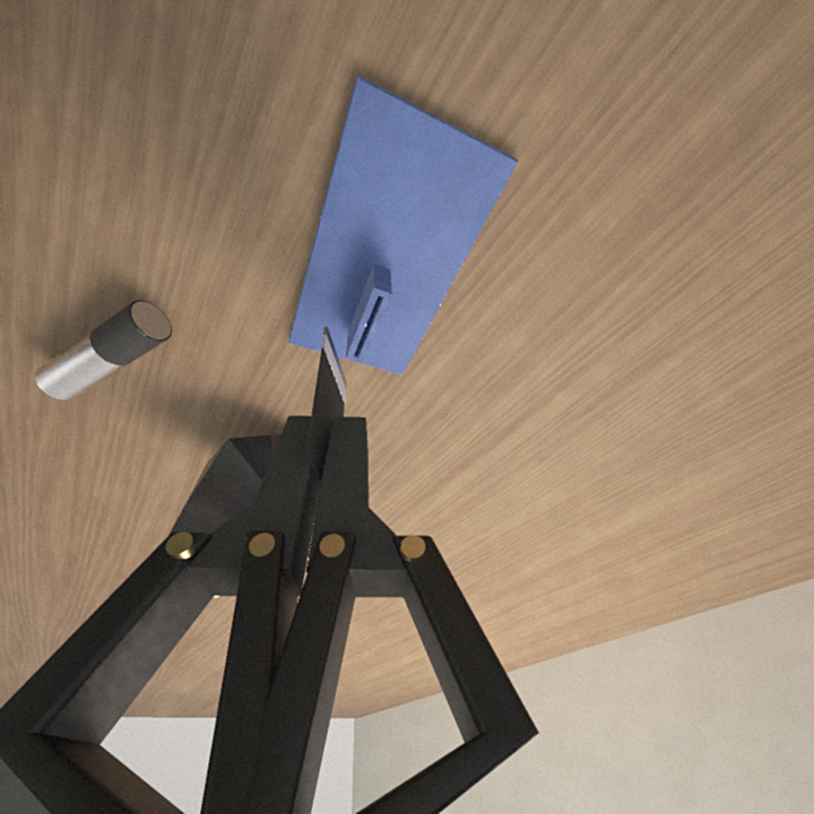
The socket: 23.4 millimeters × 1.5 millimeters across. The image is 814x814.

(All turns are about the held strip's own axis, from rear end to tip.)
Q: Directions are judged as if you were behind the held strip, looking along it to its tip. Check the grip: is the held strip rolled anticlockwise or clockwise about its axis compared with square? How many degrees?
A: 10 degrees anticlockwise
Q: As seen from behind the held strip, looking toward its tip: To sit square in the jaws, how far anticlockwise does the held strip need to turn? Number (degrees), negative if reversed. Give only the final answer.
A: -10
